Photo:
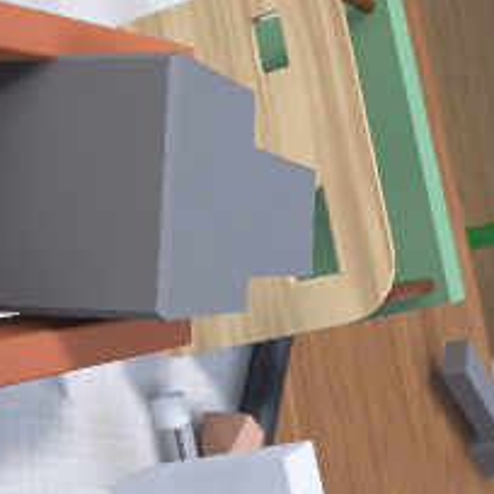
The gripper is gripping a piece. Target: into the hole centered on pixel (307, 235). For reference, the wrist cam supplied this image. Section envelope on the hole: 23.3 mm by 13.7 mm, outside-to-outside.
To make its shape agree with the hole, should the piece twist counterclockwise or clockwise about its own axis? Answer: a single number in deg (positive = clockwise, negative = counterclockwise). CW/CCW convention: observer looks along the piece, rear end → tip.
-14
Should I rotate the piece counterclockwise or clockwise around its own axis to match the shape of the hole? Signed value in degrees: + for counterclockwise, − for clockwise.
14
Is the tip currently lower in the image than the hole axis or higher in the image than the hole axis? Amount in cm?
Higher, 0.33 cm
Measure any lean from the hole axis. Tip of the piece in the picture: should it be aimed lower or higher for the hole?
higher
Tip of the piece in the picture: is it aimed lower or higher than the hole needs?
lower
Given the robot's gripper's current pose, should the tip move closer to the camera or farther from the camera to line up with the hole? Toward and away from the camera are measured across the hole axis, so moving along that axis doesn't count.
Farther
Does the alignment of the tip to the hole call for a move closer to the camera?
No
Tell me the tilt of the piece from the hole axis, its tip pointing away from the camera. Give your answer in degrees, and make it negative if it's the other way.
10
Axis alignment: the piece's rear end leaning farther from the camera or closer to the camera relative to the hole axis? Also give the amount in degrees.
Closer, 10°
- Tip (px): (284, 222)
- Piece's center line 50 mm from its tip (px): (190, 206)
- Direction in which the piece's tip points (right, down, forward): [0.19, 0.08, 0.98]
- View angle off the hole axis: 26°
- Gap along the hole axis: 4.55 cm
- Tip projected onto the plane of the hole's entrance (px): (364, 222)
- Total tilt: 10°
